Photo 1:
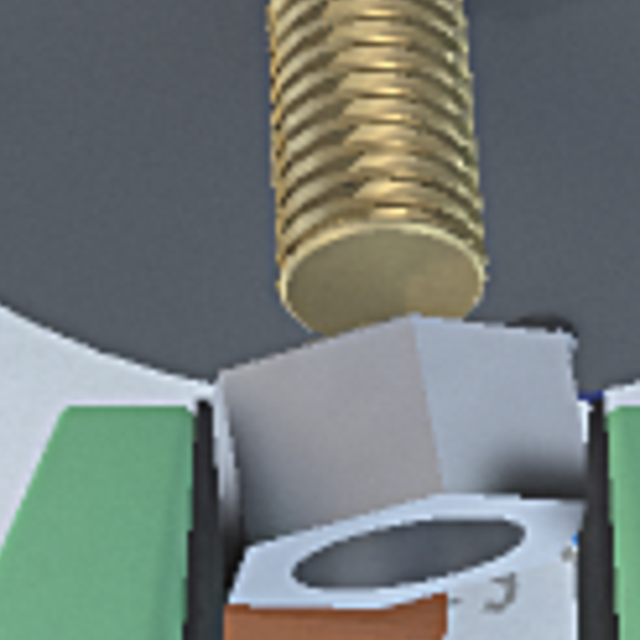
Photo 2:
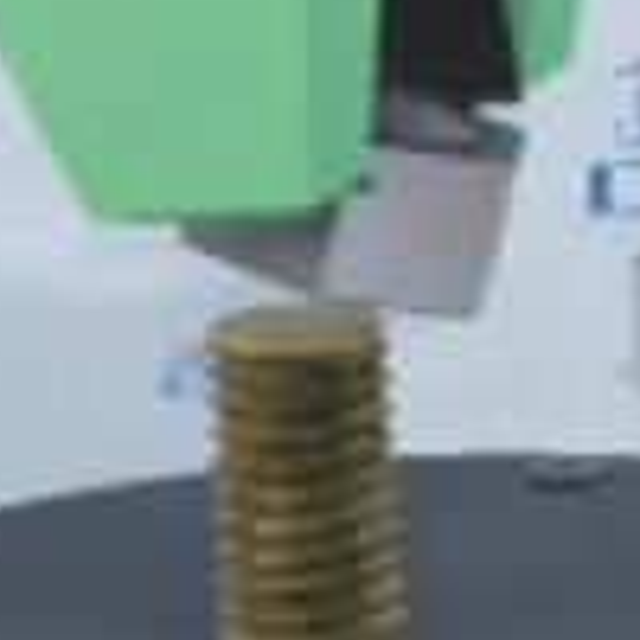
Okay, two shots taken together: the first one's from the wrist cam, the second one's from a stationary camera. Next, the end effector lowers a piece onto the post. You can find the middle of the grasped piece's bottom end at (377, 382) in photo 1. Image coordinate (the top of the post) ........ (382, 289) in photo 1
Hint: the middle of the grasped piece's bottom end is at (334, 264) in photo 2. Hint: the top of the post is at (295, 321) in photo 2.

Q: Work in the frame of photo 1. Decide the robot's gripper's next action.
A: Tilt the piece's rear end 6.7 degrees left and 15.3 degrees toward the camera, pivoting on its leading end. Move the piece 0.5 mm right and 2.7 mm toward the camera. Then slide it straight on.
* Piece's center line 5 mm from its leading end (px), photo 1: (395, 483)
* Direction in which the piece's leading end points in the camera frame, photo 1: [-0.17, -0.95, 0.25]
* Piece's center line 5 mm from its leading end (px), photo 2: (357, 173)
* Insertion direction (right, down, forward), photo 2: [0.04, 0.98, 0.19]
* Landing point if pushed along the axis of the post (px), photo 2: (338, 326)
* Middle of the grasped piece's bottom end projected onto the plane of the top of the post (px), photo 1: (373, 323)
